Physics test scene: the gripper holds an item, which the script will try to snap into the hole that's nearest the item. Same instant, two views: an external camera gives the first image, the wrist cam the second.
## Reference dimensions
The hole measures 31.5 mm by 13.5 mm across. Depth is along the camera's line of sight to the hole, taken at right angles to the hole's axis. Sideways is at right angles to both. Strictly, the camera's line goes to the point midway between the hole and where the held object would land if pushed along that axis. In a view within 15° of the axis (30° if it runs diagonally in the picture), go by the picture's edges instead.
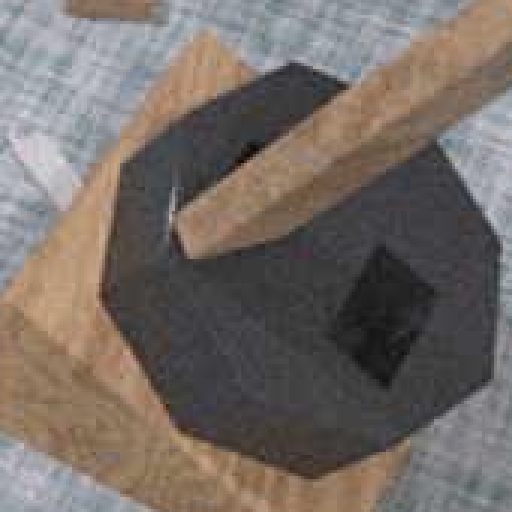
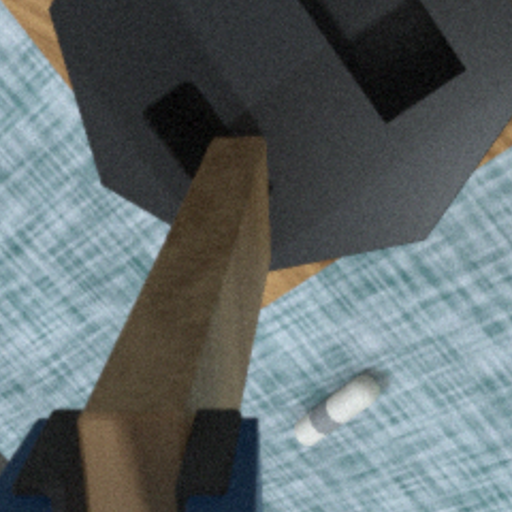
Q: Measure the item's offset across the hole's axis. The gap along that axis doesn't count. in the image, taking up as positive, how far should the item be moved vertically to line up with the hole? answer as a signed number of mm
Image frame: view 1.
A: +4 mm

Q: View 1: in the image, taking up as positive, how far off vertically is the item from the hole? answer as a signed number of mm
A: -4 mm

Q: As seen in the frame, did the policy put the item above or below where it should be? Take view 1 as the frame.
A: Below

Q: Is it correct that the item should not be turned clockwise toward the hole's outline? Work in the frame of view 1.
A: Yes

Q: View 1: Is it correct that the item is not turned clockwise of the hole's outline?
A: No

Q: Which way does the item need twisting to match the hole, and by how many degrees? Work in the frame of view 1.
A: Counterclockwise, 34°

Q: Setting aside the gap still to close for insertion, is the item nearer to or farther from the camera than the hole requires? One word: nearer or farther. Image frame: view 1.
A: nearer

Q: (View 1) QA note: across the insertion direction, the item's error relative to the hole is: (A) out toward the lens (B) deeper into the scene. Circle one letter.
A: A
